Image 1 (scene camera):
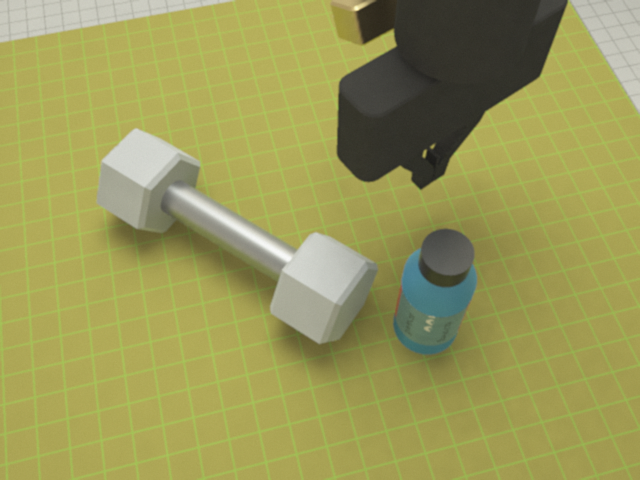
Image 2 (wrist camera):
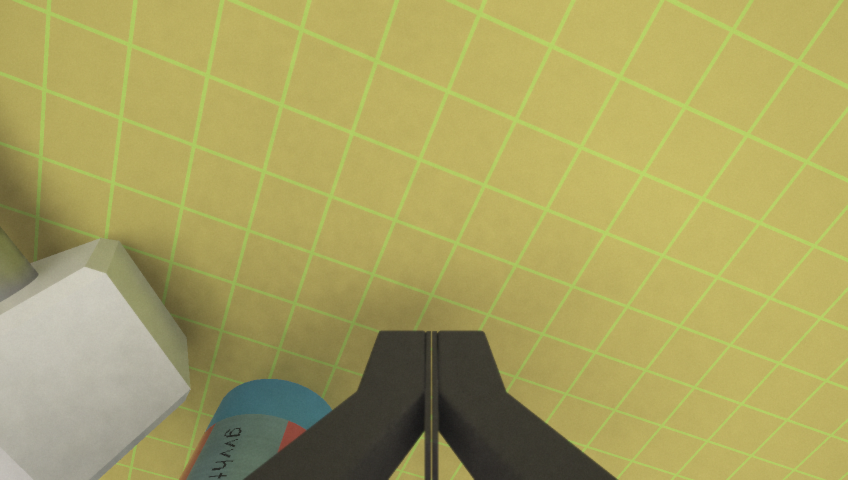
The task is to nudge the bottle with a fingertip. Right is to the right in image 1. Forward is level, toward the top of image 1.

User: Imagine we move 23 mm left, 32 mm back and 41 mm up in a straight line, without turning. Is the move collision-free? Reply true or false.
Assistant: true
